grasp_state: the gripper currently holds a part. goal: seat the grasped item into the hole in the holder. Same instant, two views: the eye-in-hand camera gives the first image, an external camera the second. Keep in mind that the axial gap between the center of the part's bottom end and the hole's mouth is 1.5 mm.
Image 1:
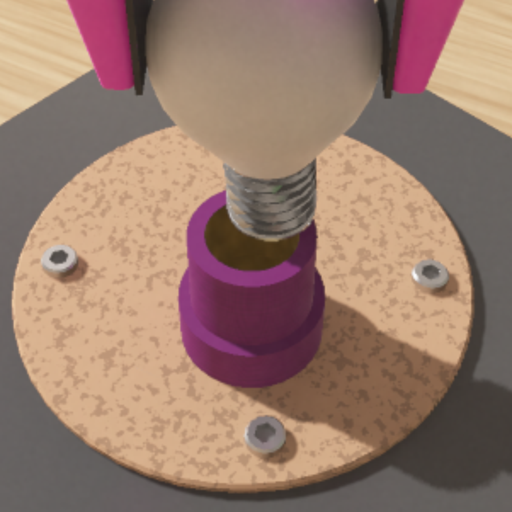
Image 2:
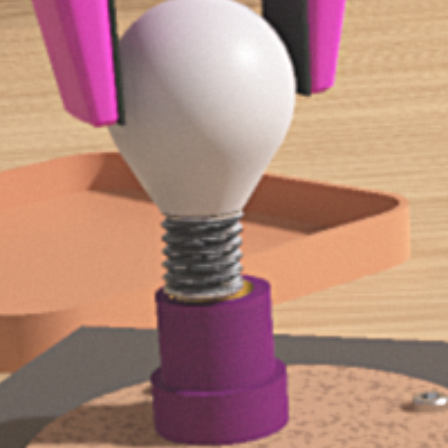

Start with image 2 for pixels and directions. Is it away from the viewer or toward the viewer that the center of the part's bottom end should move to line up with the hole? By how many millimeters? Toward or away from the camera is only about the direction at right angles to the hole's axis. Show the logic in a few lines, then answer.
Image 2: lower end at [203, 289], hole at [212, 289]
Image 1: lower end at [272, 208], hole at [252, 233]
Let g be the gap along the axis, d the offset away from image 2's camera, and s the offset to the right in image 2
s ≈ -1.6 mm
In image 2 it looks 0.2 mm out along the axis: 0.96 g + 0.27 d = 0.2
In image 1 it looks 3.9 mm out along the axis: 0.64 g - 0.71 d + 0.27 s = 3.9
Solving: g = 1.5 mm, d = -4.7 mm
Final answer: Away, 4.7 mm
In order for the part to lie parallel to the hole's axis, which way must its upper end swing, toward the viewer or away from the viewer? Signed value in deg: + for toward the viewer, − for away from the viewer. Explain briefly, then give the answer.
If it were straight, the part would be seen about 74° from end-on
It's seen about 75° from end-on
Its upper end leans 75 - 74 = 1° away from the viewer, so its lower end points toward the viewer
Final answer: 1
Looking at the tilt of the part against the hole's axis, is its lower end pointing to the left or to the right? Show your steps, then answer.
Lower end at [203, 289]
30 mm back along its center line: [198, 108]
If it were straight, that would be at [190, 109]
The difference has a component of 8.6 px to the right
At about 6.21 px/mm, that's 8.6 / 6.21 = 1.4 mm
Its upper end leans asin(1.4 / 30) = 3° that way, so its lower end points to the left
Final answer: Left
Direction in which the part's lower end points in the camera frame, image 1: [0.03, 0.70, 0.71]
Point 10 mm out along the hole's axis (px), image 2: [208, 232]
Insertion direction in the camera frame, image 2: [0.10, 0.91, 0.40]
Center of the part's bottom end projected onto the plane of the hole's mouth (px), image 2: [203, 298]
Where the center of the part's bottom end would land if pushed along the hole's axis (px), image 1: [272, 214]
